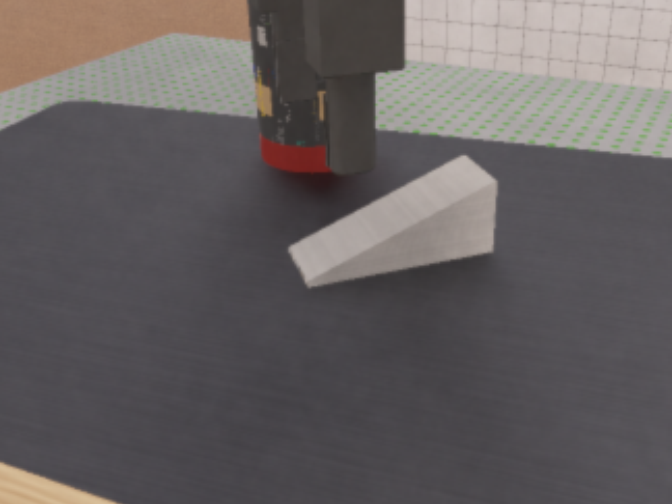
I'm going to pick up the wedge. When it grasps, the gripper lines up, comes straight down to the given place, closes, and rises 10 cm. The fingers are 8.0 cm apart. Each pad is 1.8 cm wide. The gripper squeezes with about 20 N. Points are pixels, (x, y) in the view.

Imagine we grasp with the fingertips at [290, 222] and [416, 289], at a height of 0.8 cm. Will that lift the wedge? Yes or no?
No
